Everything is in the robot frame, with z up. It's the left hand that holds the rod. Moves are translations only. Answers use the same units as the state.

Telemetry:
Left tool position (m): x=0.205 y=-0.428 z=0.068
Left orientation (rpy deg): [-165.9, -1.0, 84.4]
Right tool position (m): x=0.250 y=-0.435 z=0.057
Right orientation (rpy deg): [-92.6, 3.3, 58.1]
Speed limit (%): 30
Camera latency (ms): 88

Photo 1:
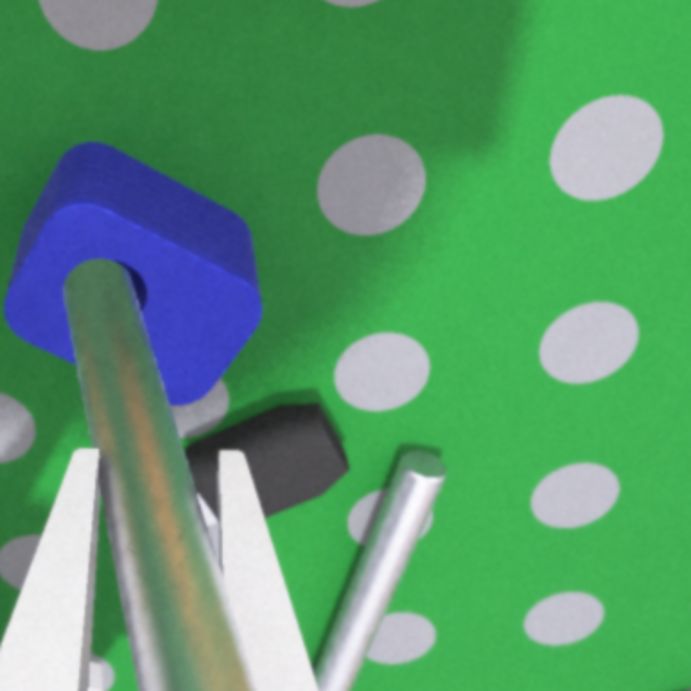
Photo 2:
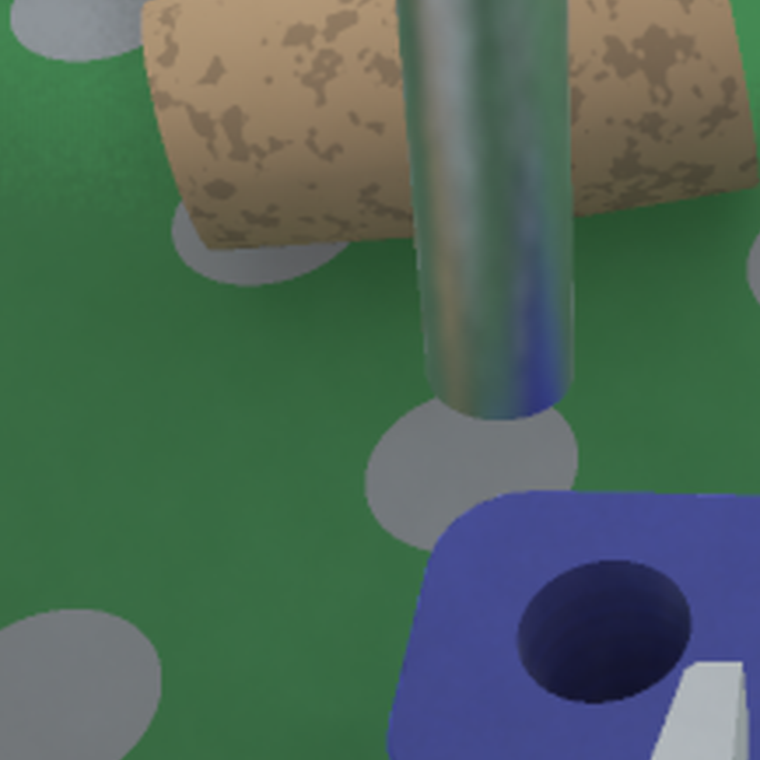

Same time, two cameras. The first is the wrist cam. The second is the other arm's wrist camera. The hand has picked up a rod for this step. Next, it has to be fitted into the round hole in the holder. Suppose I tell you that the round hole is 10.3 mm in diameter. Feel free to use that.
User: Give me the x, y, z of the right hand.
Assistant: x=0.250 y=-0.435 z=0.057
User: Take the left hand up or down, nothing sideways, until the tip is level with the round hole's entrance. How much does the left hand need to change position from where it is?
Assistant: x=0.000 y=0.000 z=-0.014
